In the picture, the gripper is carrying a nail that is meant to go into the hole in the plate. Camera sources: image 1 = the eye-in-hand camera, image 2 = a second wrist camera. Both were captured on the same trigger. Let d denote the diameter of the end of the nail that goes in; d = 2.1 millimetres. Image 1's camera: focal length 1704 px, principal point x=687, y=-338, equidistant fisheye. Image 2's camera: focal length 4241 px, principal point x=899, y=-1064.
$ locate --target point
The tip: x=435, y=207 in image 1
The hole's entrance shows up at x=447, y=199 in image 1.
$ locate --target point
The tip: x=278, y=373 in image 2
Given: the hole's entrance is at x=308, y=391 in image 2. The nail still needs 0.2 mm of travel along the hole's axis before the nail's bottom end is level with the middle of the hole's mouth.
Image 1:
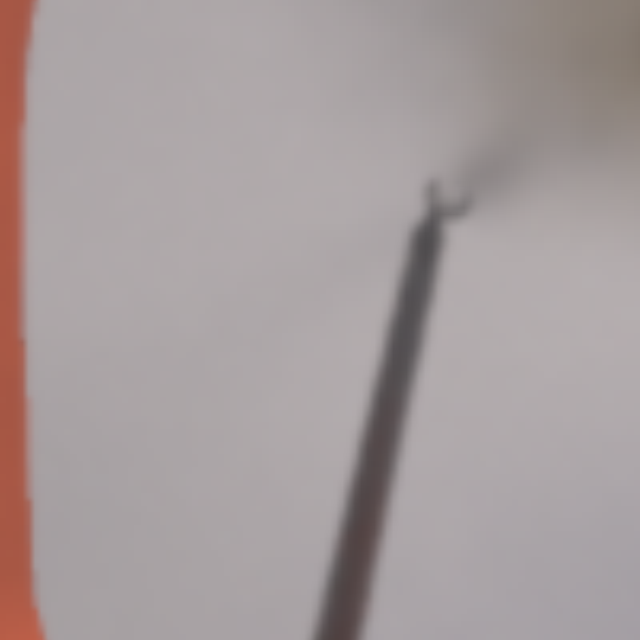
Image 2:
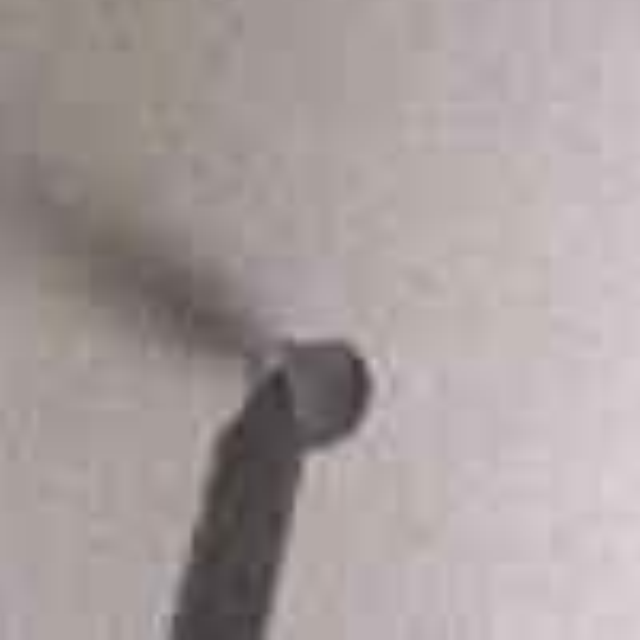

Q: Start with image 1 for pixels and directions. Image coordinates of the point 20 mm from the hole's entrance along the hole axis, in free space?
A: x=340, y=348
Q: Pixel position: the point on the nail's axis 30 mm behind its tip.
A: x=358, y=543
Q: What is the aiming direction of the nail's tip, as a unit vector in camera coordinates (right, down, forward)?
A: [0.00, -0.27, 0.96]
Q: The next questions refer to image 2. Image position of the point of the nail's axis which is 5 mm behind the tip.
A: x=247, y=503
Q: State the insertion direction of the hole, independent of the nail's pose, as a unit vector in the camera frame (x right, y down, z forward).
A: [-0.12, -0.08, 0.99]
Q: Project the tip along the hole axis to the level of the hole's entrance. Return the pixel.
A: x=278, y=369
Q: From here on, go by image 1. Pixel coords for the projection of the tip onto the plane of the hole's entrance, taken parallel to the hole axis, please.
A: x=436, y=206
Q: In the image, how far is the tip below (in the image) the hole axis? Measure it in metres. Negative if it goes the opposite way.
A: 0.0005
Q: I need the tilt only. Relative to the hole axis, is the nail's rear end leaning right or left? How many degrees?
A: Right, 9°
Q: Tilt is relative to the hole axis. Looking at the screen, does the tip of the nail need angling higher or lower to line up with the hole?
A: Lower
